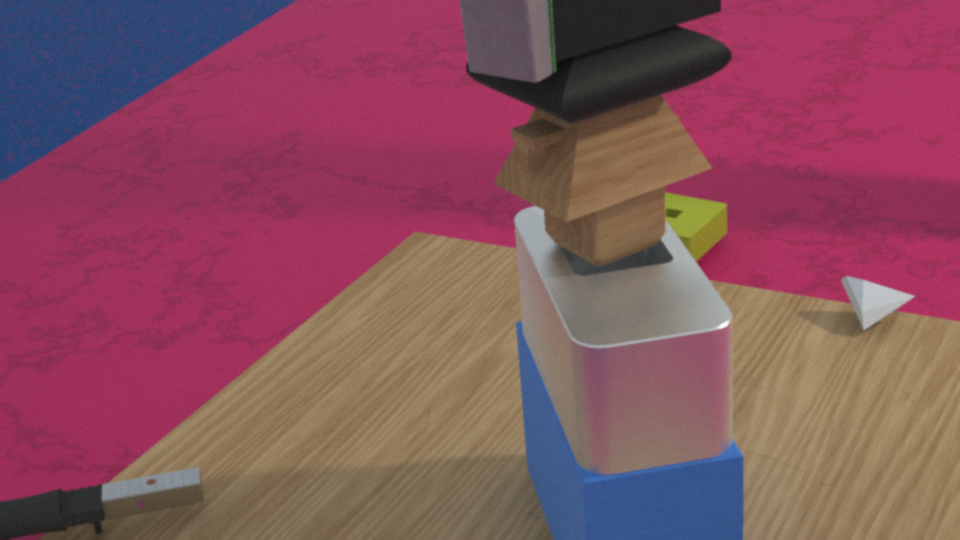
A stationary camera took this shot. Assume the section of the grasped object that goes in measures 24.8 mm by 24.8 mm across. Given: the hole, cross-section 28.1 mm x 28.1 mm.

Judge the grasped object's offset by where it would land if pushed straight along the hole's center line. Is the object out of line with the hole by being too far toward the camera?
No
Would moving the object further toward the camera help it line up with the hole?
Yes
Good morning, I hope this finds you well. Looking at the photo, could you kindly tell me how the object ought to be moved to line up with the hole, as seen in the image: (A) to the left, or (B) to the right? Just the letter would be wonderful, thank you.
B
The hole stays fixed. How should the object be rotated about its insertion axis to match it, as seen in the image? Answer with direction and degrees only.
clockwise 24 degrees
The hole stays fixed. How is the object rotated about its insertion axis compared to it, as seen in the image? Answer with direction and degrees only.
counterclockwise 24 degrees
